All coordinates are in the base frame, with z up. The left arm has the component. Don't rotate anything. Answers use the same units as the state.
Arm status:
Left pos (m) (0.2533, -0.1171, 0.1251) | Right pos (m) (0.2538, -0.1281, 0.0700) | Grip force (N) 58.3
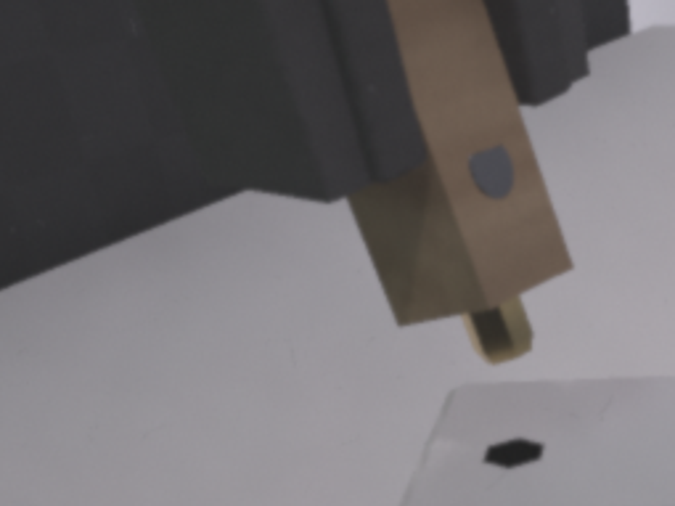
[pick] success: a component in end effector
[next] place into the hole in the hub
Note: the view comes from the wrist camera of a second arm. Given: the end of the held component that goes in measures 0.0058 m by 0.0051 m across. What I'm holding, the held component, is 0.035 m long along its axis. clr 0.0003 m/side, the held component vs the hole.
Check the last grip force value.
58.3 N
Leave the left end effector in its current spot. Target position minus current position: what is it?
(0.0000, 0.0000, 0.0000)
